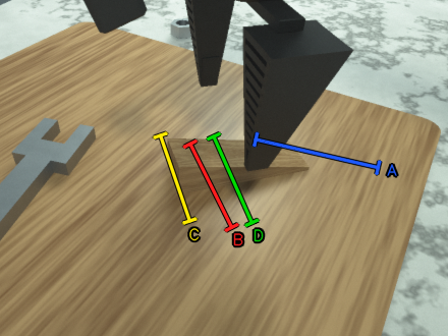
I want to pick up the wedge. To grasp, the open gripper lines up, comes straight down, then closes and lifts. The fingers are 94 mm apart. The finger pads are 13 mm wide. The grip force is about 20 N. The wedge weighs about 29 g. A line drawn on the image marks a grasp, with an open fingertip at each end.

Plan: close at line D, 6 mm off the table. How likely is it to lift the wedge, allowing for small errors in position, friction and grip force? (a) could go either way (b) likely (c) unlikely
b
